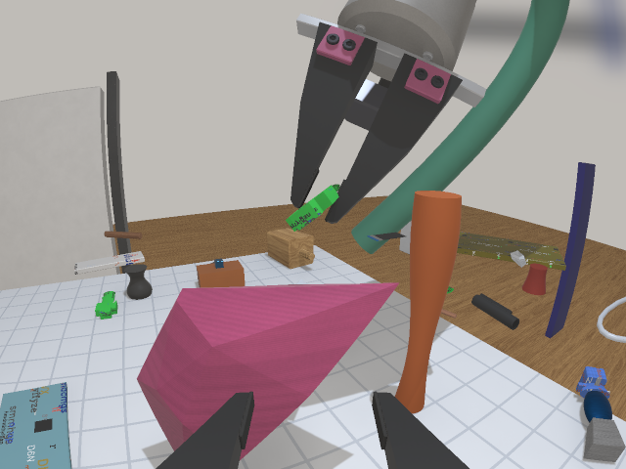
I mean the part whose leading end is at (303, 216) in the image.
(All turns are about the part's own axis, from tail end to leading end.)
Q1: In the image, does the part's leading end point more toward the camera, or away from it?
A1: Toward
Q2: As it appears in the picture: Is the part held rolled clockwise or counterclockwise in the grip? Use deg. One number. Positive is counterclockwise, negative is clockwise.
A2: -29
